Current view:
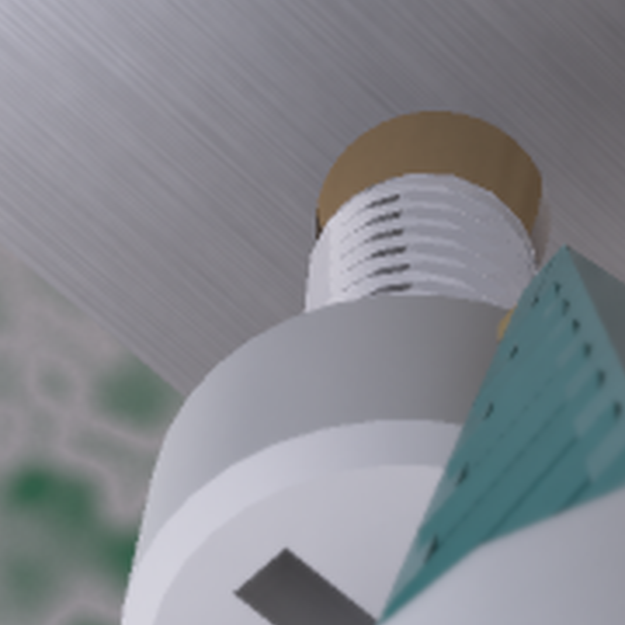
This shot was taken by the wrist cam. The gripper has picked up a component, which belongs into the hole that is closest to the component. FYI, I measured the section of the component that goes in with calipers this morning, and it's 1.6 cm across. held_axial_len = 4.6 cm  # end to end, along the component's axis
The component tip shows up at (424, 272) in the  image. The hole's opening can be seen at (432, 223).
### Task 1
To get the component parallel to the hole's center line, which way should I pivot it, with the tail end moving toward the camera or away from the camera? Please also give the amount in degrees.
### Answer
Toward, 6°
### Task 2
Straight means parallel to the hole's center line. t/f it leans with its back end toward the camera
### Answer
false
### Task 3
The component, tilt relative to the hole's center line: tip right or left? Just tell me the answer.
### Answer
Right
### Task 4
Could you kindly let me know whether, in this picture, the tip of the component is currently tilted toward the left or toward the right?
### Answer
The tip is tilted toward the right.
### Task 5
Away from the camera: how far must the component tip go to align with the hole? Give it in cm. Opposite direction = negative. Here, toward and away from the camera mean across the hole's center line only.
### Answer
0.11
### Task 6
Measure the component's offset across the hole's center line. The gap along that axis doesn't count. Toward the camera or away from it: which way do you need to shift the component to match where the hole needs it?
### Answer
Away
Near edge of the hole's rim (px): (417, 112)
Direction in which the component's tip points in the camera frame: [0.07, -0.48, 0.87]
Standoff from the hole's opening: 1.23 cm
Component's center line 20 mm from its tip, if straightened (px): (440, 392)
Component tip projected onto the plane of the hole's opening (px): (416, 211)
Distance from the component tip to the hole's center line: 0.15 cm
